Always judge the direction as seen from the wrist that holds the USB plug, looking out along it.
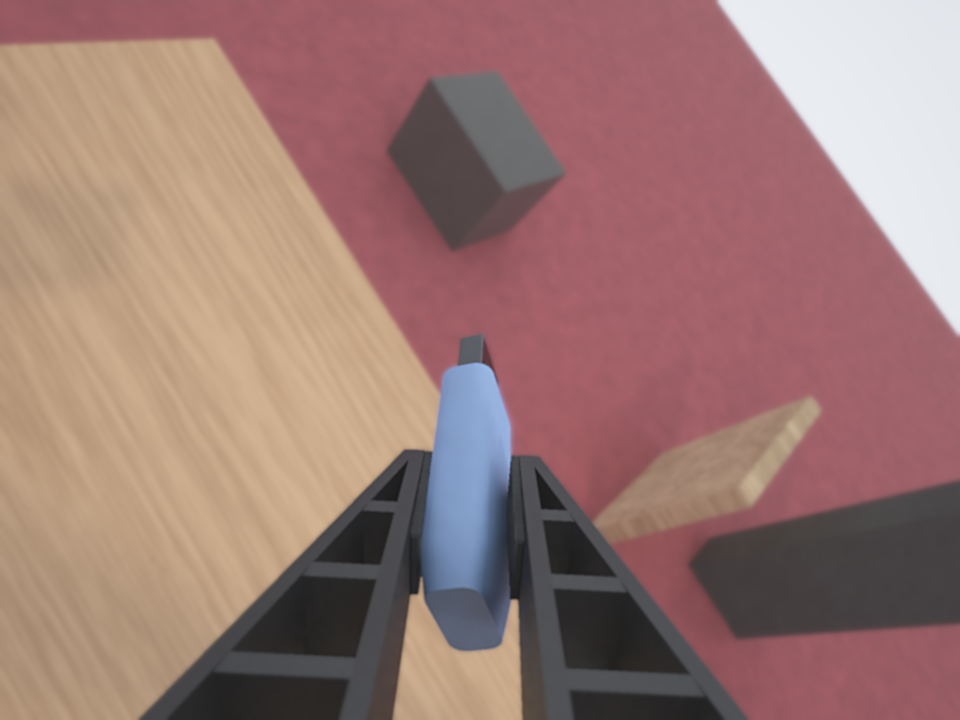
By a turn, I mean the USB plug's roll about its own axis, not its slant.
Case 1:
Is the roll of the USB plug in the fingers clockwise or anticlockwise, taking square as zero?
Anticlockwise
